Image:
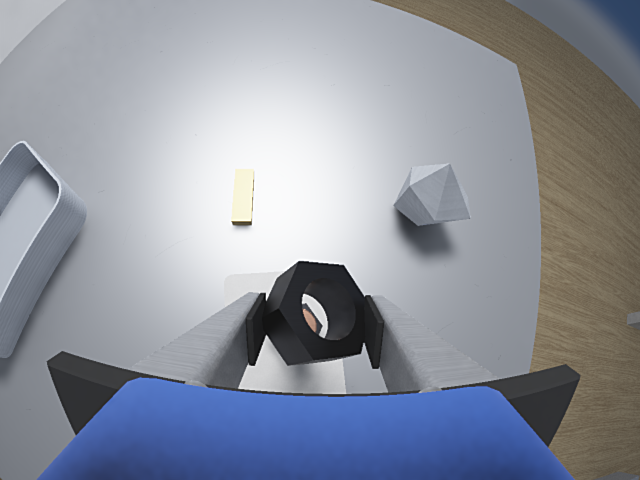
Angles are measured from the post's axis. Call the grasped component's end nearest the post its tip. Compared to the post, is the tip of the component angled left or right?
Left.

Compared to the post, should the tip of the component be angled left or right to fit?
Right.

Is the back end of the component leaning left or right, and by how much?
Right, 26°

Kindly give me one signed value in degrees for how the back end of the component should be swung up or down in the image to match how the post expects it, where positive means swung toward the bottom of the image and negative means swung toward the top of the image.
+11°

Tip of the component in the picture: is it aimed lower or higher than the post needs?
lower

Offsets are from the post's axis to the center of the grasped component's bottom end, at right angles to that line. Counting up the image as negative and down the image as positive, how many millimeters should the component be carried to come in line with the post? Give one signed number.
+0.8 mm

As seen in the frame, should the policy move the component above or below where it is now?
Below

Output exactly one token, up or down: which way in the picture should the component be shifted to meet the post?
down
